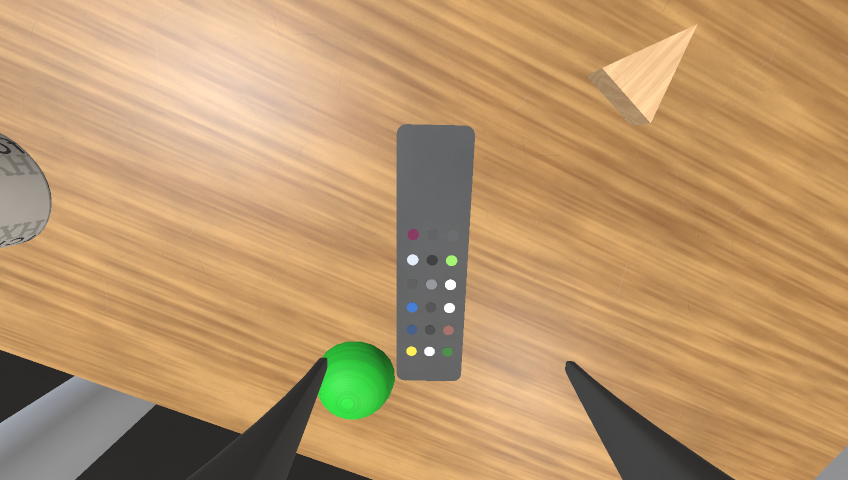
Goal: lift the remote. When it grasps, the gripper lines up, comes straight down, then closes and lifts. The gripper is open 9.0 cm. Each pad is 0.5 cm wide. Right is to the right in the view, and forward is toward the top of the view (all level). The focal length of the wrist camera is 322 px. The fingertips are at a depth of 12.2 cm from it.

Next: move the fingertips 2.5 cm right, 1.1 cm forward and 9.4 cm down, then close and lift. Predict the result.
A finger hits the remote on the way in.

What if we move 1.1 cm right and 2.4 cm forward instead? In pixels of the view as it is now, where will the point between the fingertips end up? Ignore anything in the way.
(477, 307)

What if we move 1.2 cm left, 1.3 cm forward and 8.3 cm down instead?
(417, 261)

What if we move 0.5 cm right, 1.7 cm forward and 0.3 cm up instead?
(463, 328)

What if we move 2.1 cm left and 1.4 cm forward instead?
(390, 330)

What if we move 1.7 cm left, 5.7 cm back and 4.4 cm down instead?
(408, 404)

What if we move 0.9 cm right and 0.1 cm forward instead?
(470, 361)
